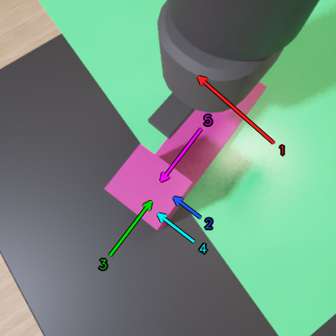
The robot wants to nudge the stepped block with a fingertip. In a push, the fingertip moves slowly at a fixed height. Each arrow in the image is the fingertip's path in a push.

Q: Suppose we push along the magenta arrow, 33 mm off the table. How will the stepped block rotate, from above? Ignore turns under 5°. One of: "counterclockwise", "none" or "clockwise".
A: none

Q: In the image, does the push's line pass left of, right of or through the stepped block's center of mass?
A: Through it

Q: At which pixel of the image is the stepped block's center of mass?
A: [173, 166]

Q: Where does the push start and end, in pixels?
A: From [200, 129] to [161, 180]
